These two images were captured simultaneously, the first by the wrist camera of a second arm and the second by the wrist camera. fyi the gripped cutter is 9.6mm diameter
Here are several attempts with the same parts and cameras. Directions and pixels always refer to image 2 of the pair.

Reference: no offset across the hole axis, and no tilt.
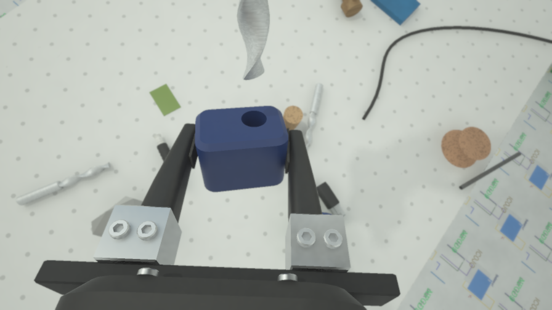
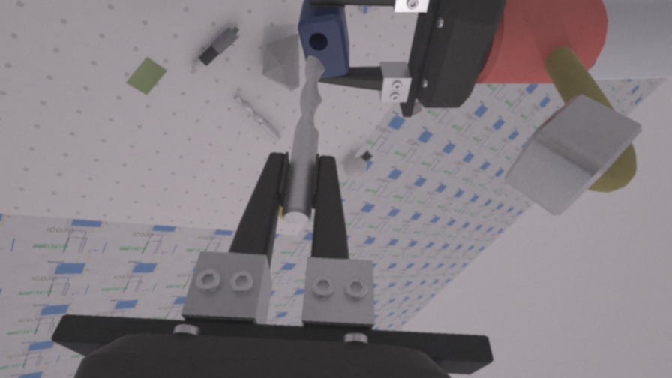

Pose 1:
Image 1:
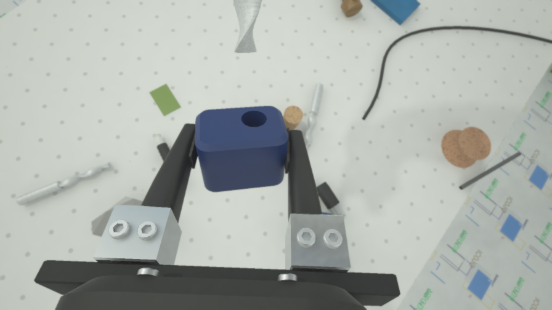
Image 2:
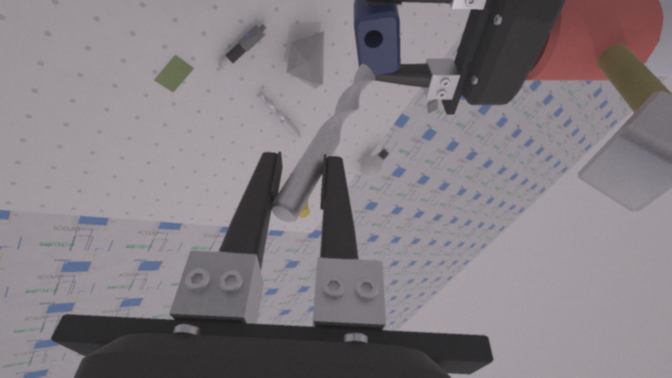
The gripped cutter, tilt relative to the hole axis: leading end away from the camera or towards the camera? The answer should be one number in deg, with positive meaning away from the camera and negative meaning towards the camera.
5
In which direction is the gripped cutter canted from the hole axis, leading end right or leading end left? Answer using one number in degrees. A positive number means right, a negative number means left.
19
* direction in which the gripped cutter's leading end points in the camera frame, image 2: [0.36, -0.71, 0.61]

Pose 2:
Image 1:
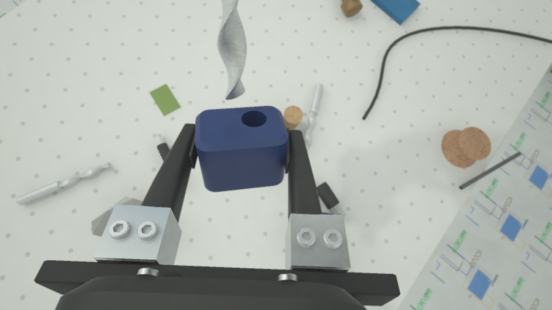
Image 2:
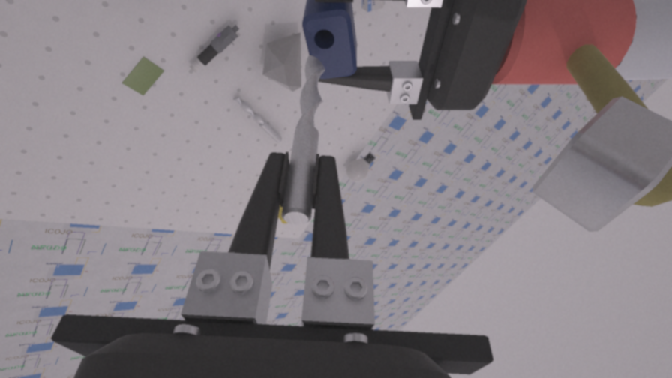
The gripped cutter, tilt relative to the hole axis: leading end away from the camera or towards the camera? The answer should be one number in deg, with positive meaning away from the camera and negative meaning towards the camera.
0
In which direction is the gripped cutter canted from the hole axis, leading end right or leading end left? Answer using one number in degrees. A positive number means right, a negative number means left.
0
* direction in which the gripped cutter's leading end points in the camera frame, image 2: [0.03, -0.78, 0.63]
